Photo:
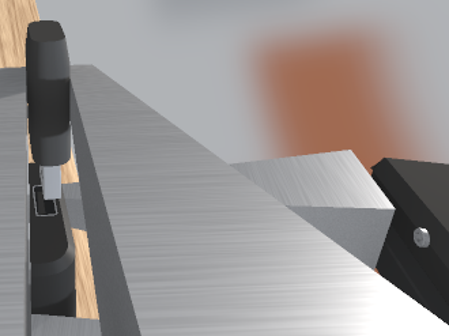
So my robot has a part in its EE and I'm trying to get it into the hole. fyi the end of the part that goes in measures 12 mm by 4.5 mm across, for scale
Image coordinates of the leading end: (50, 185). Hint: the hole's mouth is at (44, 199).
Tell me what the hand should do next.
Shift the part 0.17 cm left and 0.36 cm to the far side. Then slide it straight in.

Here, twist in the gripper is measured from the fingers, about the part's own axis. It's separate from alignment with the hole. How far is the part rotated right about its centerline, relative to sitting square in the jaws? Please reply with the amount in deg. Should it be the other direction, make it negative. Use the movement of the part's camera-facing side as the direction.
4

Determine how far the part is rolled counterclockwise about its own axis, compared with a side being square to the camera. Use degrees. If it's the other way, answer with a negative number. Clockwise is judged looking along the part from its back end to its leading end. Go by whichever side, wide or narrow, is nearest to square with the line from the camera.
6

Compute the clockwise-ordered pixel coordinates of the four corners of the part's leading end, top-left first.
(39, 172), (55, 171), (61, 199), (44, 200)

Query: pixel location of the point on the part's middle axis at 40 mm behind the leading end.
(46, 45)

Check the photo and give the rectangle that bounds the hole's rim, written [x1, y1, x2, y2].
[33, 185, 56, 215]

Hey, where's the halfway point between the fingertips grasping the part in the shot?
(46, 79)

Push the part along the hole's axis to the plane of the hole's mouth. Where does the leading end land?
(50, 208)

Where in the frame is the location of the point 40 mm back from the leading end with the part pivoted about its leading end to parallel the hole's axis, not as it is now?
(46, 45)

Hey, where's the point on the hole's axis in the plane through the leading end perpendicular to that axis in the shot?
(43, 177)
